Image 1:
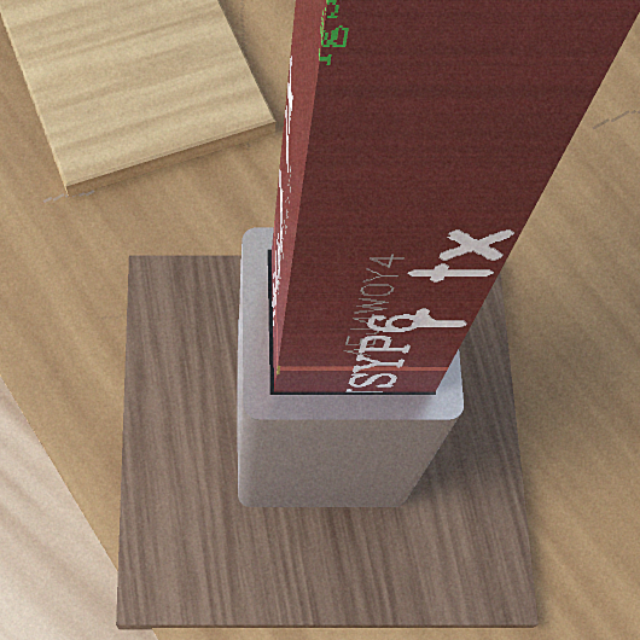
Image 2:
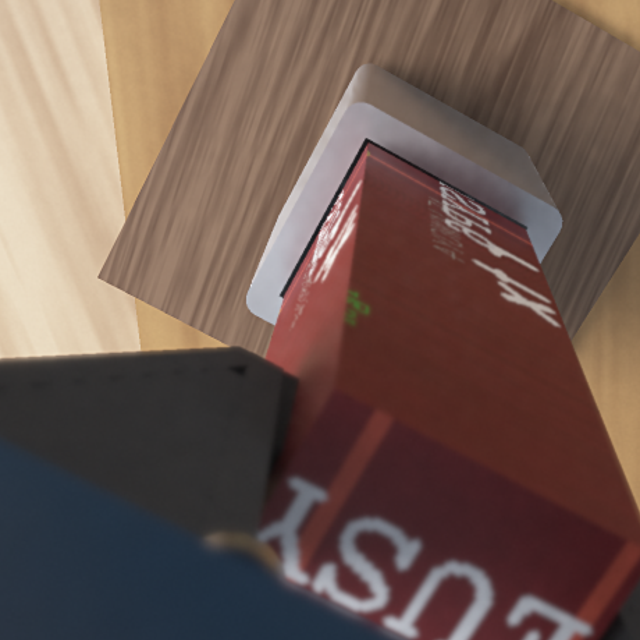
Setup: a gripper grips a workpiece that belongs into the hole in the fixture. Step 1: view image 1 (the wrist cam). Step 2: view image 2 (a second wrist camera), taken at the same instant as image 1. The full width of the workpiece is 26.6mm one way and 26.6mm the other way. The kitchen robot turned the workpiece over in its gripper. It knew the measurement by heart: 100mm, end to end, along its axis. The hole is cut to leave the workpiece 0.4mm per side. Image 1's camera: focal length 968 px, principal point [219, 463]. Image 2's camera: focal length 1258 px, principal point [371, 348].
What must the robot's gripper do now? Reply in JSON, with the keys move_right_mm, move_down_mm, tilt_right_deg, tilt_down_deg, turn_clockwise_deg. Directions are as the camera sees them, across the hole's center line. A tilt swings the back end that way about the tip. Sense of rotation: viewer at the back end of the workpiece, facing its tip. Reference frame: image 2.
{"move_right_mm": -0.3, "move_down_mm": -0.1, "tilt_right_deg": 0, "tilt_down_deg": 0, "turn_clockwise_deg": 0}
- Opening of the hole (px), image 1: [349, 320]
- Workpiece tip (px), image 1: [351, 319]
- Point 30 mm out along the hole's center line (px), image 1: [376, 220]
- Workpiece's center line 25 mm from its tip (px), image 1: [373, 239]
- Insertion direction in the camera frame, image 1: [0.00, 0.32, 0.95]
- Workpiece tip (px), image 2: [403, 263]
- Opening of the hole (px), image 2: [402, 262]
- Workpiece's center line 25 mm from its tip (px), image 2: [404, 313]
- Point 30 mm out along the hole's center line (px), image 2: [402, 323]
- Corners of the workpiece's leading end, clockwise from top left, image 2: [368, 142], [526, 229], [436, 377], [284, 296]
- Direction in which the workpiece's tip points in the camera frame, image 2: [0.02, -0.32, 0.95]
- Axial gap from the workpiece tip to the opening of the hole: 0.2 mm
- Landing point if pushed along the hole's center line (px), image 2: [403, 263]
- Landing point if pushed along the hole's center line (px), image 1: [351, 320]

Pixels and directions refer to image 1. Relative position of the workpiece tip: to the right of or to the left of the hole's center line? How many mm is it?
0.3 mm right
